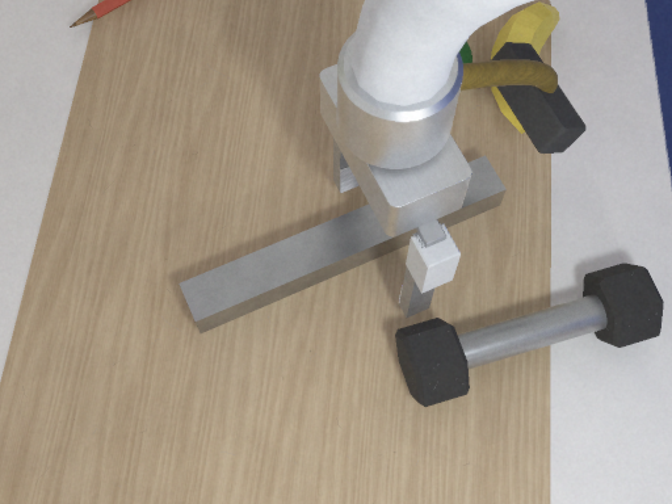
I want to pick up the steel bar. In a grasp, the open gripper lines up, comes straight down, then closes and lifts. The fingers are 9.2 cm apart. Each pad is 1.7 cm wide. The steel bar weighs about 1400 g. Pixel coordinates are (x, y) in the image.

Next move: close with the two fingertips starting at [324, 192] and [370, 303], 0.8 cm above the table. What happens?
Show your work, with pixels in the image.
Way in: clear.
The fingers overlap it by 1.6 cm from their tips.
Width at the pads: 3.1 cm
Once gripped, the pads press on it about 5° from head-on.
Weight: about 1400 g
Center of mass: [345, 242], 0.1 cm horizontally from the middle of where it's gripped
The pads can hold that.
Answer: It's held firmly, and lifts cleanly.
